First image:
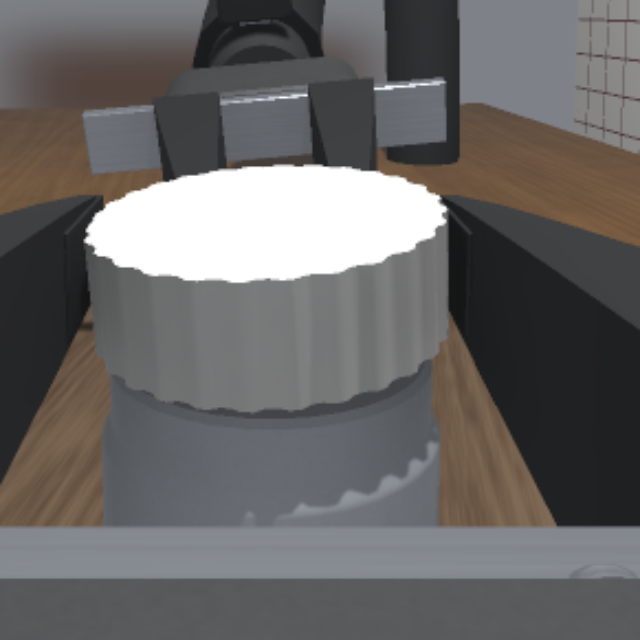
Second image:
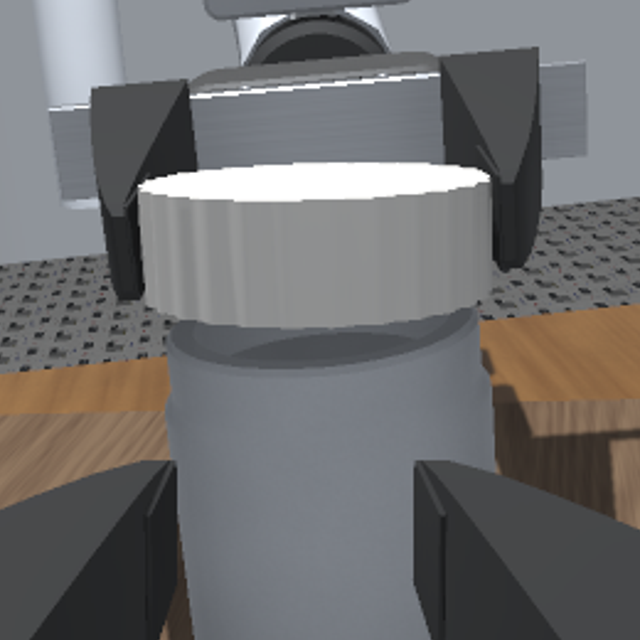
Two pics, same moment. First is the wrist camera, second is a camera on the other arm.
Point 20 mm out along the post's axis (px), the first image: [271, 233]
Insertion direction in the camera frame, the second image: [0.09, 0.95, 0.30]
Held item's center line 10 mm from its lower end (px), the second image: [315, 233]
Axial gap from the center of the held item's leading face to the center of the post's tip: 5.1 mm
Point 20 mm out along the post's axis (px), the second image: [310, 205]
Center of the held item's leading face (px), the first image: [271, 319]
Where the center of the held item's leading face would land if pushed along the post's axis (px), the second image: [320, 318]
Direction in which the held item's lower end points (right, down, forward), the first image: [0.06, 0.98, 0.20]
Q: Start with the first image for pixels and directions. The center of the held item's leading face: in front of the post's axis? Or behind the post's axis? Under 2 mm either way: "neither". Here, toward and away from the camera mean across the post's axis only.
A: neither
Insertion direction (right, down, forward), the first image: [0.00, 0.99, 0.12]
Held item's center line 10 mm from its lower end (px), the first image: [268, 263]
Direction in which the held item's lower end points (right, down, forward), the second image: [0.03, 0.97, 0.23]
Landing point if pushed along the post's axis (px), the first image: [271, 347]
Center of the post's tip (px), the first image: [271, 347]
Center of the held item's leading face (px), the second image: [317, 290]
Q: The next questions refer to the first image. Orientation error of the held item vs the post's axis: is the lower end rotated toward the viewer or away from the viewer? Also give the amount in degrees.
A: 5° away
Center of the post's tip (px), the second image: [320, 318]
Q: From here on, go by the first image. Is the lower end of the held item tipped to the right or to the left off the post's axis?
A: Right
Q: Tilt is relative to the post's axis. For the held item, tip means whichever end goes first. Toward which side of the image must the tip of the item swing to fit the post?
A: Left
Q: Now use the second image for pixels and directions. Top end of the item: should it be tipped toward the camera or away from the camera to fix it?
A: toward
